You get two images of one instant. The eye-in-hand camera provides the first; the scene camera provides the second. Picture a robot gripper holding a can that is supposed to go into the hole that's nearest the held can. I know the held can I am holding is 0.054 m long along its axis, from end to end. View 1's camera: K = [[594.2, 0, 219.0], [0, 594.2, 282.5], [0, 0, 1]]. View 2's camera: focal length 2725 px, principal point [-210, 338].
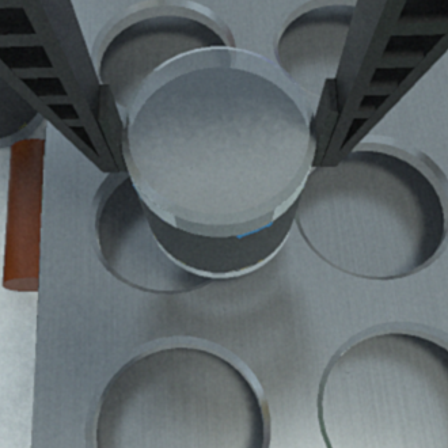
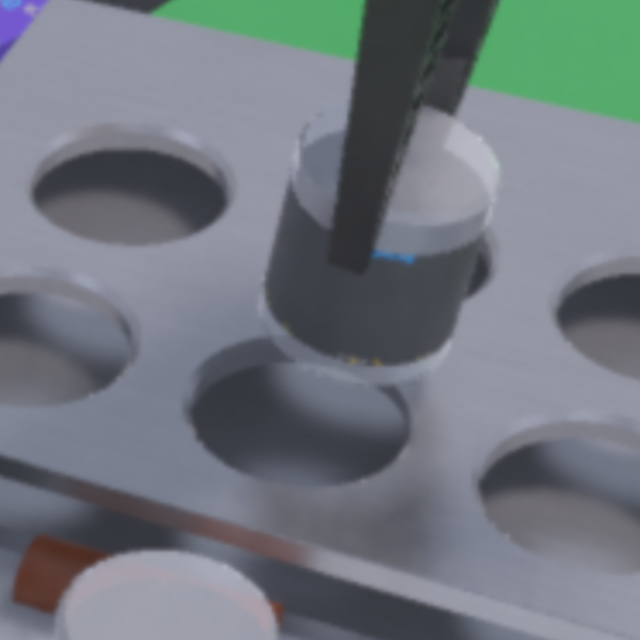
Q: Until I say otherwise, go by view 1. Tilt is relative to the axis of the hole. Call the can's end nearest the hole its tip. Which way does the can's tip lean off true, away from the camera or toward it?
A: Away
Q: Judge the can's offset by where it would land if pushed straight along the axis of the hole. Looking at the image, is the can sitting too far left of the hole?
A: No
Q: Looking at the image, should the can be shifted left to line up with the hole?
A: Yes
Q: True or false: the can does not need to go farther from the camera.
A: False
